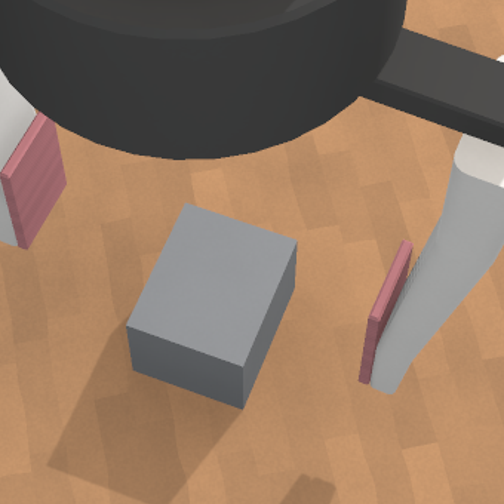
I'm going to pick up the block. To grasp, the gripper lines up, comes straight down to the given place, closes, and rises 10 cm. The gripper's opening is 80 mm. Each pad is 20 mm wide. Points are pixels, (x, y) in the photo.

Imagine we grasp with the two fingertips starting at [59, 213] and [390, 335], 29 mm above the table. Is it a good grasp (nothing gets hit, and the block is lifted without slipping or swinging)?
No.
